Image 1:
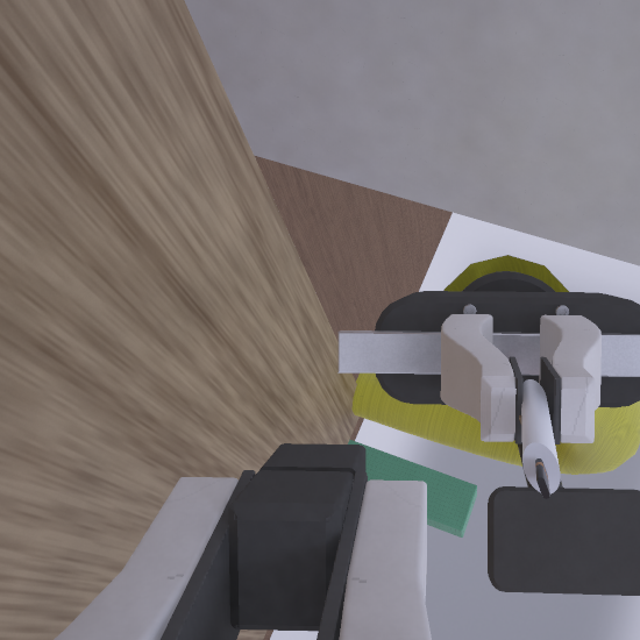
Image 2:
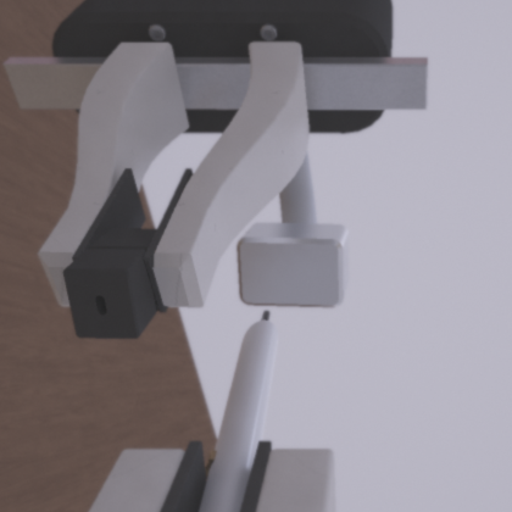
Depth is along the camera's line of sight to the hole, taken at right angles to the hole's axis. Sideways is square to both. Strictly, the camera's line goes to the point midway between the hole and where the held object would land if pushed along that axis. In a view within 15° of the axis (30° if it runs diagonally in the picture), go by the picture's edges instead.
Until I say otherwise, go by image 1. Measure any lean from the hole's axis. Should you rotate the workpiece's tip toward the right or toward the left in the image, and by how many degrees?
Toward the right, 6°
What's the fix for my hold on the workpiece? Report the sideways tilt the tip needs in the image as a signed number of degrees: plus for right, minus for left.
6°
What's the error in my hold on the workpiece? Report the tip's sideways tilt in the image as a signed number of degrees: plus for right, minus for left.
-6°
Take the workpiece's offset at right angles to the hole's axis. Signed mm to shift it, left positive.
33.6 mm
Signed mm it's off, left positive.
-33.6 mm
